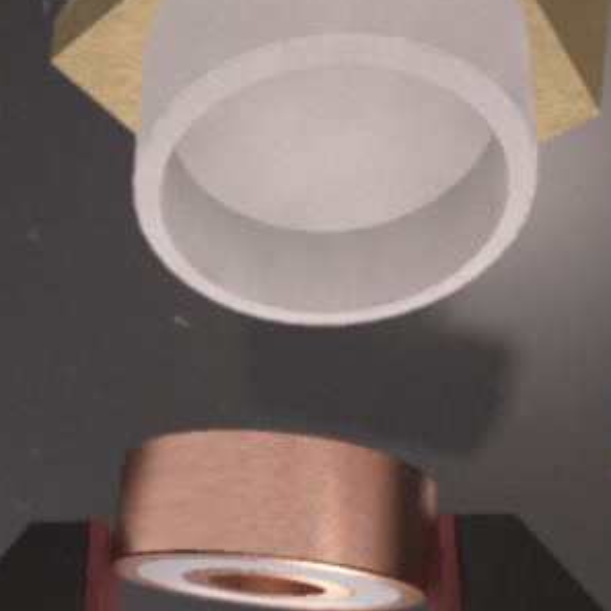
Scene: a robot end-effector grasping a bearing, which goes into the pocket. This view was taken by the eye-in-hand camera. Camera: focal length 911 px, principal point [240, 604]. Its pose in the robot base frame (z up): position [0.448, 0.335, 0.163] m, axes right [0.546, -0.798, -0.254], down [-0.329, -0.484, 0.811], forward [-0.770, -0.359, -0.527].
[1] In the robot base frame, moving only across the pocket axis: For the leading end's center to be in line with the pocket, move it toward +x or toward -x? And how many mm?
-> +x, 17.4 mm
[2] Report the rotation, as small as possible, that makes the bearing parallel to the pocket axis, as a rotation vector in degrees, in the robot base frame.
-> [-1, 10, 3]
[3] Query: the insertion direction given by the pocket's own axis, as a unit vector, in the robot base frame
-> [0.11, 0.34, -0.94]
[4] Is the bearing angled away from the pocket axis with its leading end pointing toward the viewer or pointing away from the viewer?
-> Toward
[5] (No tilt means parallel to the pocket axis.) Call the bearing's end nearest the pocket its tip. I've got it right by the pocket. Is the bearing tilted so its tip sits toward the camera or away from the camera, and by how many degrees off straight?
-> Tip toward the camera, 9°
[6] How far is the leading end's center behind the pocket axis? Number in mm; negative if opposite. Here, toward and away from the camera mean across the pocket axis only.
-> 17.5
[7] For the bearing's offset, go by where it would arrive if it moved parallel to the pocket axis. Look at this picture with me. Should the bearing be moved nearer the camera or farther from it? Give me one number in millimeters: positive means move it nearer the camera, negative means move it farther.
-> +17.5 mm
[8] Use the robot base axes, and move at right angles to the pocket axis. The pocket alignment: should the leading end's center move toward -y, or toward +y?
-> +y
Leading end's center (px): [277, 482]
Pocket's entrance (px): [331, 211]
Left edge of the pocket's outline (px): [161, 214]
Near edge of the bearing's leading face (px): [270, 432]
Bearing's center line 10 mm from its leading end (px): [269, 563]
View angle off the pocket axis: 50°
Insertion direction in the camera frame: [0.03, -0.96, 0.29]
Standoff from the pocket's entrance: 24.6 mm
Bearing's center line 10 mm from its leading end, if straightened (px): [276, 560]
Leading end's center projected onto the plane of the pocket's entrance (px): [281, 307]
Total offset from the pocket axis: 18.4 mm
